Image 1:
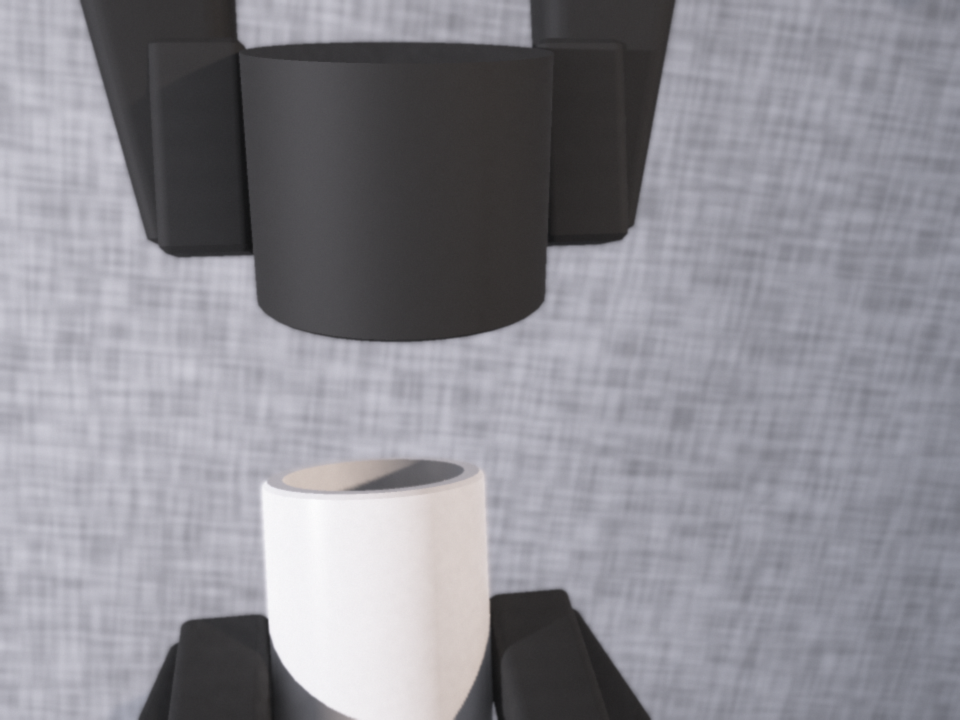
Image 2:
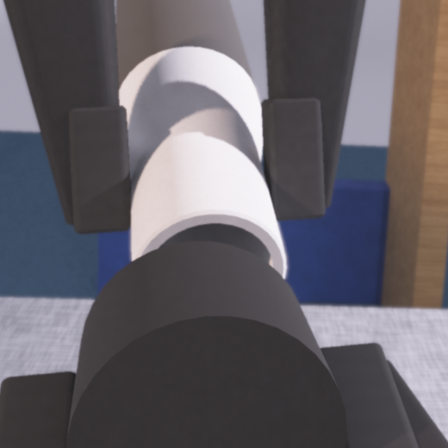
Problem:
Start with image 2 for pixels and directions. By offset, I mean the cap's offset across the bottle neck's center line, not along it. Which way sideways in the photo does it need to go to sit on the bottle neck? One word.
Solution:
right
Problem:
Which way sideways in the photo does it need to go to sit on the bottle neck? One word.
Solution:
right
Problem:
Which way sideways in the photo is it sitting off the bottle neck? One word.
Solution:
left
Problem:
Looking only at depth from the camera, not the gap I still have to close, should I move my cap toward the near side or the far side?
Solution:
Toward the far side.
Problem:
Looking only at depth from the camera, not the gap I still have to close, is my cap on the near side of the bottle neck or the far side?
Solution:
It's on the near side.
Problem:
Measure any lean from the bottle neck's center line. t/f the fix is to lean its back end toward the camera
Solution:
false
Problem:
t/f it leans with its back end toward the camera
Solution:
true
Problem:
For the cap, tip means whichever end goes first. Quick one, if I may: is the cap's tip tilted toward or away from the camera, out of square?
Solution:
Away
